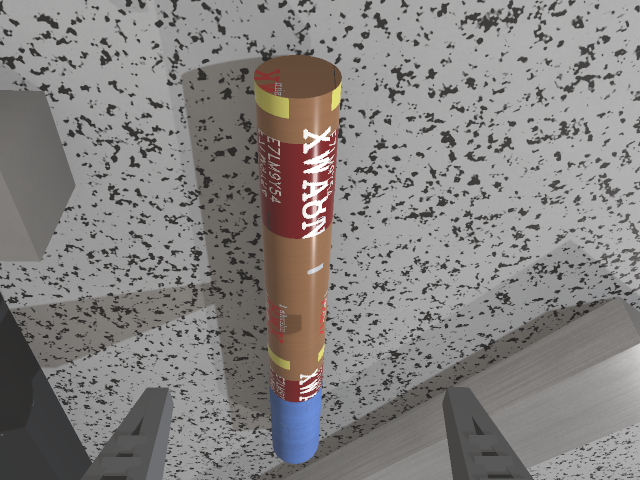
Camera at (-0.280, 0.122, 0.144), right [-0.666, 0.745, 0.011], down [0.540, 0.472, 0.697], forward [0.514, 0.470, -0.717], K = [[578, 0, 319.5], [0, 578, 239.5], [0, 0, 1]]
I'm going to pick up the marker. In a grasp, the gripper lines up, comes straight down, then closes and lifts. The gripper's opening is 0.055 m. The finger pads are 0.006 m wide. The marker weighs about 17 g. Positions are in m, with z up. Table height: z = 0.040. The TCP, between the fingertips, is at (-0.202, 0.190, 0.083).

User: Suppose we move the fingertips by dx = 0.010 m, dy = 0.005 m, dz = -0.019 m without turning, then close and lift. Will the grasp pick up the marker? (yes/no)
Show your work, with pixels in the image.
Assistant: Open fingertips: (182, 349) and (413, 349)
Their height above the table: 0.024 m
Way in: clear.
Between the pads: nothing. They close 0.008 m short of it.
Answer: no
